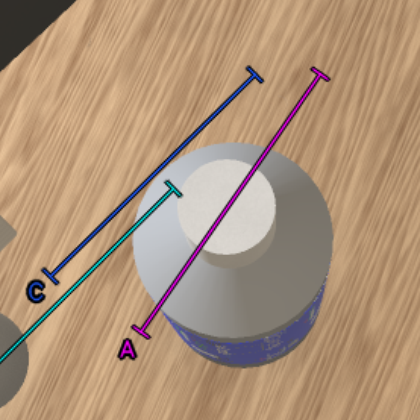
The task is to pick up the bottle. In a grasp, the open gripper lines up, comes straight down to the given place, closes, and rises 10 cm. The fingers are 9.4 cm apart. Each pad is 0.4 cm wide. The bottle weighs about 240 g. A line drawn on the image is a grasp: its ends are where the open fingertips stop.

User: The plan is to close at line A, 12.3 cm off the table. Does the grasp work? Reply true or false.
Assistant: true
